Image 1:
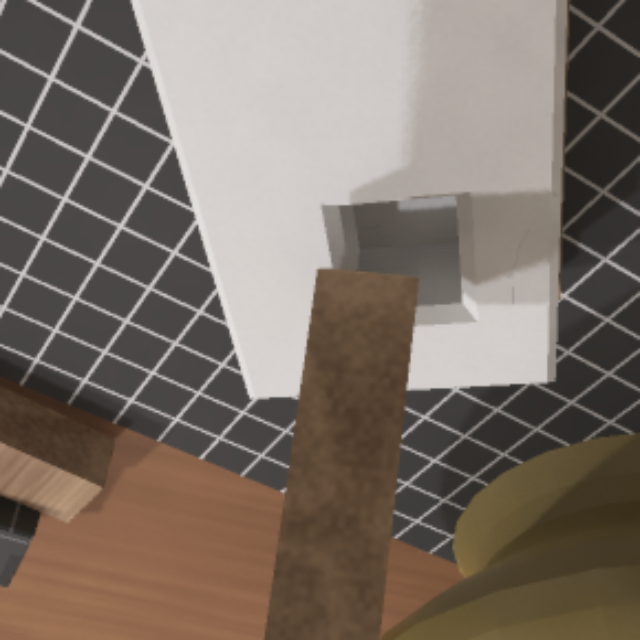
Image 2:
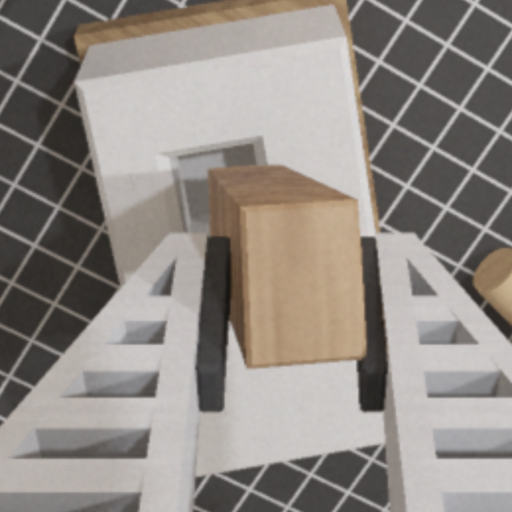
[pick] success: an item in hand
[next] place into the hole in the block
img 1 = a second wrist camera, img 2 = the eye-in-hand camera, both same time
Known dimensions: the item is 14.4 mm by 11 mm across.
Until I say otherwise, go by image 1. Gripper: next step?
Tilt the item's back end 5 degrees right and 21 degrees to the near side, pivoting on its tip. Twist it 8 degrees counterclockwise, as seen from its back end. Move the item 4.0 mm right. Then push it straight in.
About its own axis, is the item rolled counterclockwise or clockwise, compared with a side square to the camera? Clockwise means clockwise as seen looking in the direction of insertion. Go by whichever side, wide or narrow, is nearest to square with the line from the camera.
Counterclockwise
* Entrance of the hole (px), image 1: (403, 266)
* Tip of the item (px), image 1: (368, 298)
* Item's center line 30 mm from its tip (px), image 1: (335, 556)
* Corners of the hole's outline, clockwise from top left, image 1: (338, 215), (456, 205), (463, 313), (355, 320)
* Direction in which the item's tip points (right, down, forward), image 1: [0.13, -0.94, 0.31]
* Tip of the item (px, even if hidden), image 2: (246, 214)
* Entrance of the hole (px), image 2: (220, 203)
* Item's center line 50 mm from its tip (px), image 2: (289, 266)
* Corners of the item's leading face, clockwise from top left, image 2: (210, 171), (277, 167), (281, 258), (214, 263)
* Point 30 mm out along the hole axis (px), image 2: (219, 313)
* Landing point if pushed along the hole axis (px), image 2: (245, 199)
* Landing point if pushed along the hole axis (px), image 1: (369, 268)
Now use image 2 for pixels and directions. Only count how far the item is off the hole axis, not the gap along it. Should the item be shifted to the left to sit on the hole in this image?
Yes
